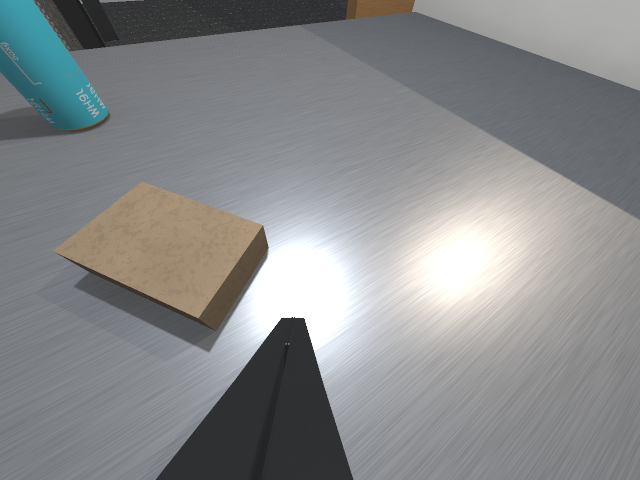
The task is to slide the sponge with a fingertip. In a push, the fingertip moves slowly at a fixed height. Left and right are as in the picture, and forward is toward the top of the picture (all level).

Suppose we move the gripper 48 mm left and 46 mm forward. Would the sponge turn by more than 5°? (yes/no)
yes

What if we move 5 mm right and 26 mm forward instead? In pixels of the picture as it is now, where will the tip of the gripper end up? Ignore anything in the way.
(304, 288)

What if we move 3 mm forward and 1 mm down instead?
(293, 327)
